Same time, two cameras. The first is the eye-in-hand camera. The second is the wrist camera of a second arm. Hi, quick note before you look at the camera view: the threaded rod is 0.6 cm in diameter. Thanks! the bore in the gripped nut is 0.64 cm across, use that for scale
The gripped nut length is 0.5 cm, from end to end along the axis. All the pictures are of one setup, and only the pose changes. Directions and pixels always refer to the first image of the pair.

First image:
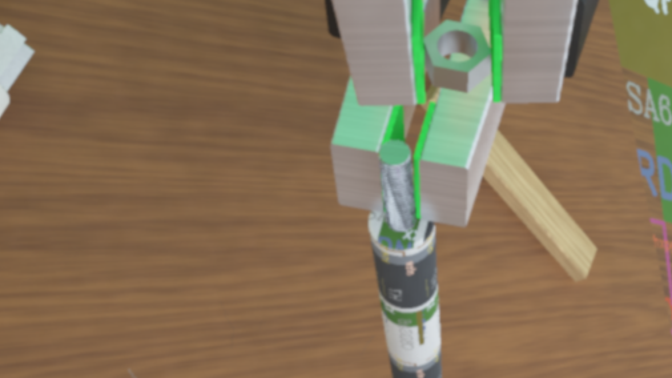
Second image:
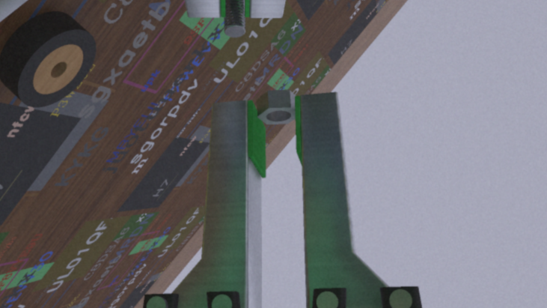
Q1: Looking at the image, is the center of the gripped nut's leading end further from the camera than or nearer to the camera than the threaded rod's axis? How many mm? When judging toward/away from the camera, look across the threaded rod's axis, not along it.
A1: 0 mm
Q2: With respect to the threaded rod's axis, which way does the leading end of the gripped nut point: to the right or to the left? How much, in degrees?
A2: Left, 2°

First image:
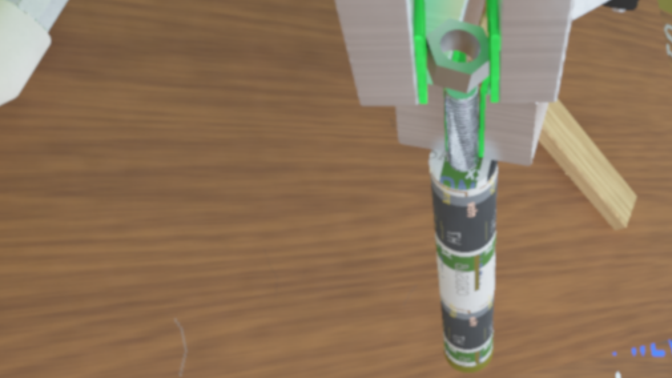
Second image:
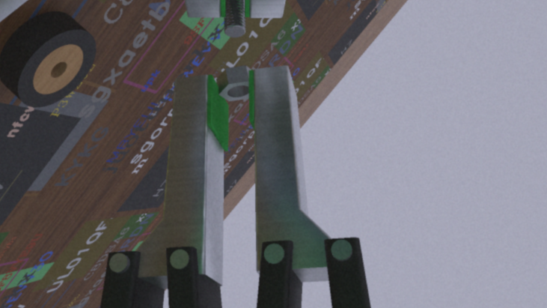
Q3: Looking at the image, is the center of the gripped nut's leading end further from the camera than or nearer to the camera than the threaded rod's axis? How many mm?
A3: Nearer, 4 mm
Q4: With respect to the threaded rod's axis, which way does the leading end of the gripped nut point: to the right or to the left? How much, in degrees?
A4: Left, 10°

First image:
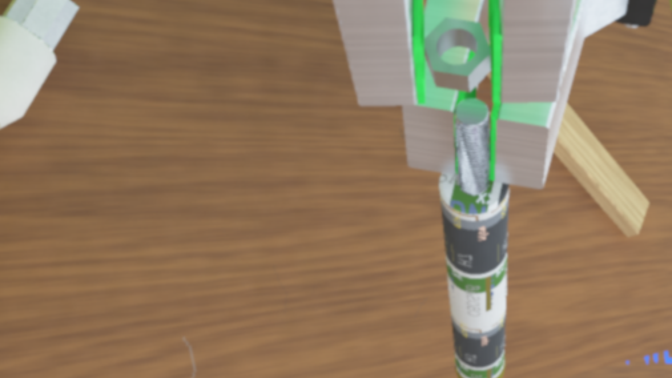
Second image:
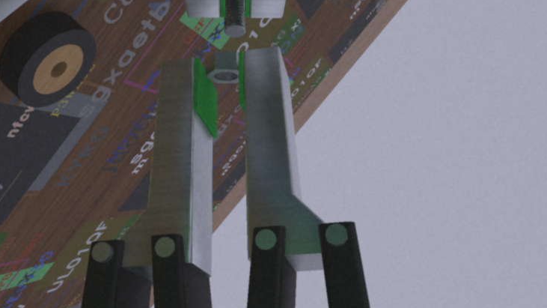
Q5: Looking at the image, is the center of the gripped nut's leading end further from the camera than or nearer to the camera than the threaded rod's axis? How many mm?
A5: Further, 3 mm
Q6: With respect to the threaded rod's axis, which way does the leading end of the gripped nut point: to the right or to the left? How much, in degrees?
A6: Right, 2°
